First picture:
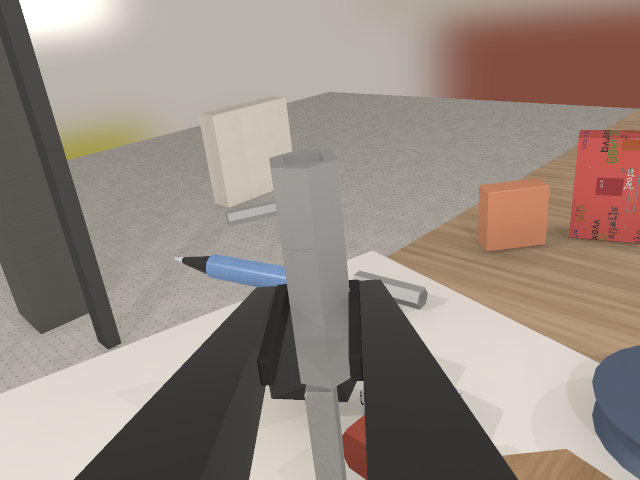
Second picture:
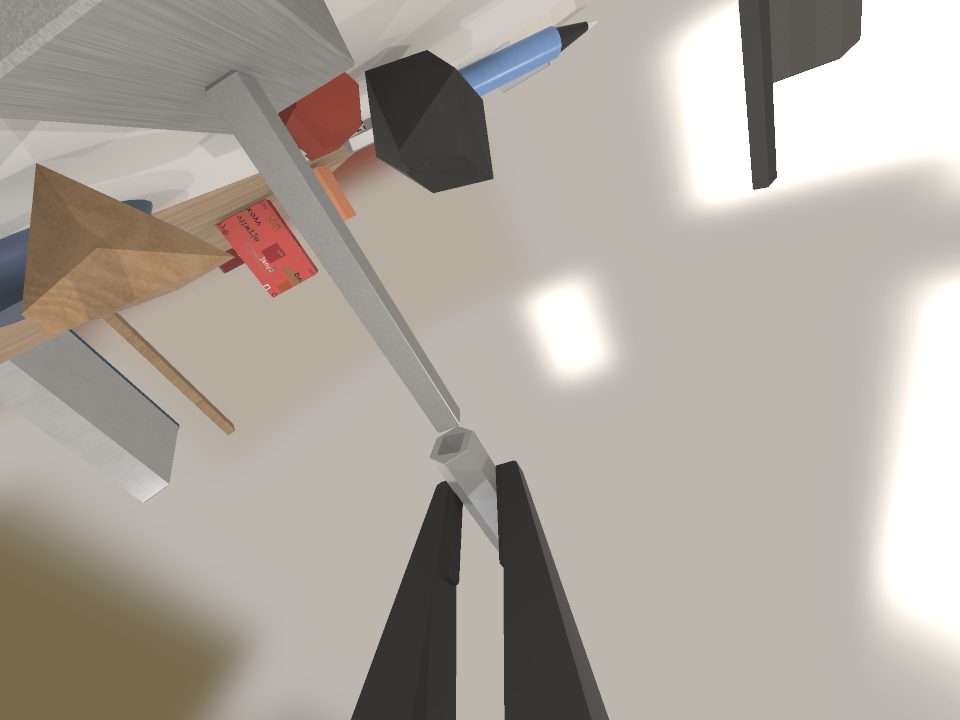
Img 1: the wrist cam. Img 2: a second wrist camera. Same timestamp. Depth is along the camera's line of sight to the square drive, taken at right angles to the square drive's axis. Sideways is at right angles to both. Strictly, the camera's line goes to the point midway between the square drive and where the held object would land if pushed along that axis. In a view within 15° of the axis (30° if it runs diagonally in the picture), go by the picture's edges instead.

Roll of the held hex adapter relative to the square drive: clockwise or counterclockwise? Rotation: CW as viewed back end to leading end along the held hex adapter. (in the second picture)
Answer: Counterclockwise

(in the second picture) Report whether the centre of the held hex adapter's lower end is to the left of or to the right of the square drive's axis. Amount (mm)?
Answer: Left, 2.7 mm

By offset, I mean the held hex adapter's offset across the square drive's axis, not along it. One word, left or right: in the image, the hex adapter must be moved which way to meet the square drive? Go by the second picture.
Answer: right

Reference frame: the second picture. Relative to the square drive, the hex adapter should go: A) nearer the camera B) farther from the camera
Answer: B

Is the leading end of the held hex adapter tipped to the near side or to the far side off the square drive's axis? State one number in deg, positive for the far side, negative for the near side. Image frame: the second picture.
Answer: 0.0
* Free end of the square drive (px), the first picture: (320, 384)
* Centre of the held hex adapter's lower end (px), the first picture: (326, 370)
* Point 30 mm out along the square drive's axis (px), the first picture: (304, 260)
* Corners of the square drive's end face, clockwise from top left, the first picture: (309, 376), (333, 376), (331, 392), (306, 392)
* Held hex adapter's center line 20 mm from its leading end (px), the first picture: (317, 286)
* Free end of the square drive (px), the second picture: (449, 422)
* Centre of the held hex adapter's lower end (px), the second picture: (451, 443)
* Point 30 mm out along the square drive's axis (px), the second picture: (496, 494)
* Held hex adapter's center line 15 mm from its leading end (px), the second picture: (475, 480)
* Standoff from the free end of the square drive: 5.2 mm
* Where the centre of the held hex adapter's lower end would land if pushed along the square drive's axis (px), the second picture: (441, 429)
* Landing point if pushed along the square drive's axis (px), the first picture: (329, 389)

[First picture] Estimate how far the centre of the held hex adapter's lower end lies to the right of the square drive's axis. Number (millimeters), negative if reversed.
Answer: 1.8
